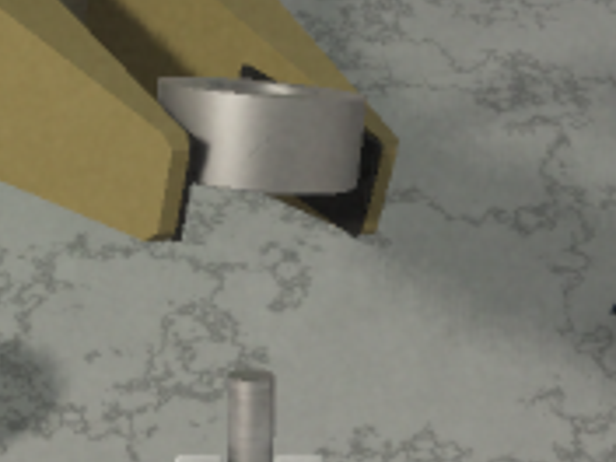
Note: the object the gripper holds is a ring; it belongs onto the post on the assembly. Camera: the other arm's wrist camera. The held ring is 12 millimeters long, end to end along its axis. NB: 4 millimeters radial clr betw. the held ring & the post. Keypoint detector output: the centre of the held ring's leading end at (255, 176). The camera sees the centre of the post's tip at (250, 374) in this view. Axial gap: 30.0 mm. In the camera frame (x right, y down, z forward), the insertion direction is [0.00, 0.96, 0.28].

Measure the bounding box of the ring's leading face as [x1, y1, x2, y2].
[153, 160, 356, 195]

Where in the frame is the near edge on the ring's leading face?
(255, 192)

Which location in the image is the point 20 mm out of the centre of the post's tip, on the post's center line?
(250, 242)

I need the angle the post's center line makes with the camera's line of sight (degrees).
75°

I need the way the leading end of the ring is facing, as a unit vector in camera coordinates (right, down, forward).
[-0.08, 0.94, 0.32]

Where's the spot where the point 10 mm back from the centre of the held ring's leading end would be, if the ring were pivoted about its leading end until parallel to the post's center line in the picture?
(255, 103)

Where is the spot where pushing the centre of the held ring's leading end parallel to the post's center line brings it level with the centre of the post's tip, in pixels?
(255, 383)
